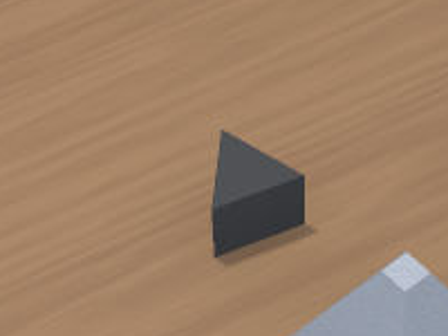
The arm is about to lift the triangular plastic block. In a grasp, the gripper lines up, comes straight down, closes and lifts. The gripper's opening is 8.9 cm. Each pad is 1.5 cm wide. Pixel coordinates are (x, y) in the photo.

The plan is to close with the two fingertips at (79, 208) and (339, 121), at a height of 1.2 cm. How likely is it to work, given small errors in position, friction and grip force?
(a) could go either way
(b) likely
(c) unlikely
a
